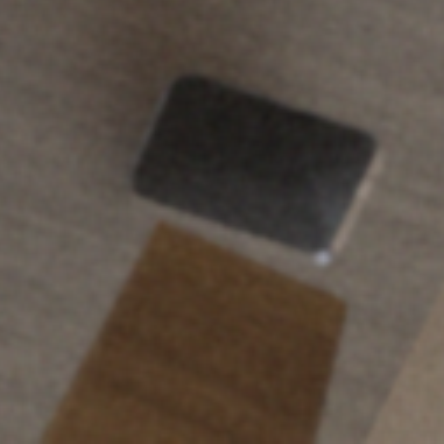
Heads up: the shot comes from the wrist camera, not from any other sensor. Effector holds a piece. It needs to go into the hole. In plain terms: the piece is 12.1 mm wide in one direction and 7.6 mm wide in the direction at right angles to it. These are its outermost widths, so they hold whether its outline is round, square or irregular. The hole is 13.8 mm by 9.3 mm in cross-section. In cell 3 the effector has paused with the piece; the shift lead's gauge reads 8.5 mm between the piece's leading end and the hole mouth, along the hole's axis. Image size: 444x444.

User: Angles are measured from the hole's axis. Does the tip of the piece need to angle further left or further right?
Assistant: Further left
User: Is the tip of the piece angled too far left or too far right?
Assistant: Too far right
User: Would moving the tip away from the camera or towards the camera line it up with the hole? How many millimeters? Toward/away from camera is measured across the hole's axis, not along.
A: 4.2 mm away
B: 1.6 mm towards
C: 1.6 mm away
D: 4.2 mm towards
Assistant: D
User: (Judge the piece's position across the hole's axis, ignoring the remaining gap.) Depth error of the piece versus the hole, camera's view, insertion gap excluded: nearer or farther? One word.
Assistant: farther
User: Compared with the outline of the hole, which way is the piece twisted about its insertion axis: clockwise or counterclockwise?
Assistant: It's twisted counterclockwise.
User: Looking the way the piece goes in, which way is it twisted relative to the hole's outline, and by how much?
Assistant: Counterclockwise, 3°
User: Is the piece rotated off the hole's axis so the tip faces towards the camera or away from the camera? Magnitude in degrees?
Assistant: Away, 15°
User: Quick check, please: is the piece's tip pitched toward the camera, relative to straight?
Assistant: No
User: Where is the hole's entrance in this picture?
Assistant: (253, 169)
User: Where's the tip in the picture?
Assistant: (232, 317)
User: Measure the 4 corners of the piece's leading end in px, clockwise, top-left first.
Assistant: (158, 218), (350, 302), (306, 418), (116, 332)
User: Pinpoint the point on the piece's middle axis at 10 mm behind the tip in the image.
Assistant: (202, 394)
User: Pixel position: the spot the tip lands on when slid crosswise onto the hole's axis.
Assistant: (267, 251)
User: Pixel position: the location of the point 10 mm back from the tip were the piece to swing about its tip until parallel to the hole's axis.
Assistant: (246, 434)
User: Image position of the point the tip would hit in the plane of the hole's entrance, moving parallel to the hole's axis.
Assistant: (221, 232)
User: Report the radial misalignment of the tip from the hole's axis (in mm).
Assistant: 4.9 mm
